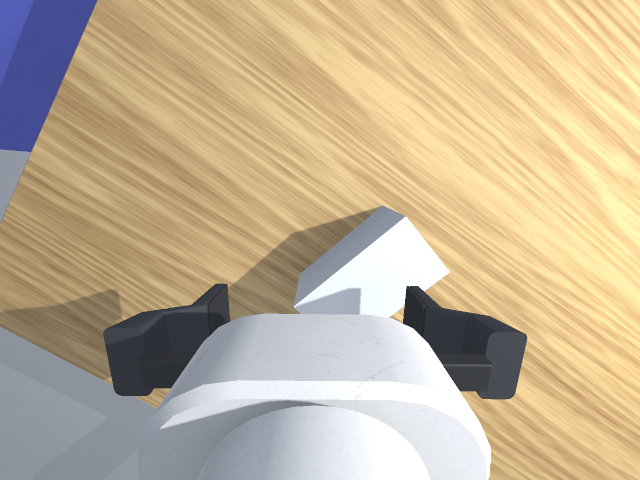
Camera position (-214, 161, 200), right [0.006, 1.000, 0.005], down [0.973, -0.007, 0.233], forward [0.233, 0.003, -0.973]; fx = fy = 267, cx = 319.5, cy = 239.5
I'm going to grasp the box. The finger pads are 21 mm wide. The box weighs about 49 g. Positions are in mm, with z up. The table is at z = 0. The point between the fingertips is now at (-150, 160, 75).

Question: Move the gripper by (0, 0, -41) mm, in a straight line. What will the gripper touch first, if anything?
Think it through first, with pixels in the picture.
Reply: Path of the gripper's tip: (316, 304) to (317, 275)
Height above the table: 75 mm to 33 mm
After 21 mm, a finger hits the box at (395, 272).
Answer: The box
